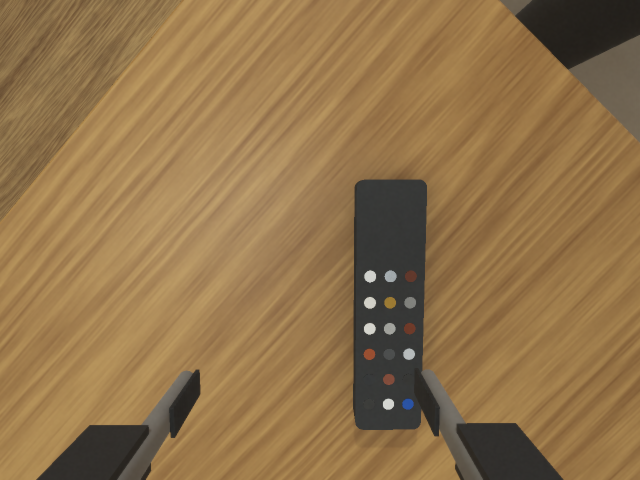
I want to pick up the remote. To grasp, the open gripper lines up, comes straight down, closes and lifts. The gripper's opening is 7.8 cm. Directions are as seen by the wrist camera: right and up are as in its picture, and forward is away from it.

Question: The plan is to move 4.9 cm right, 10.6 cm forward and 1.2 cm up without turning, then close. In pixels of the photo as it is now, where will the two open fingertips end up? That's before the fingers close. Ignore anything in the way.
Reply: (328, 304) and (454, 303)

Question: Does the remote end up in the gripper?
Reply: Yes
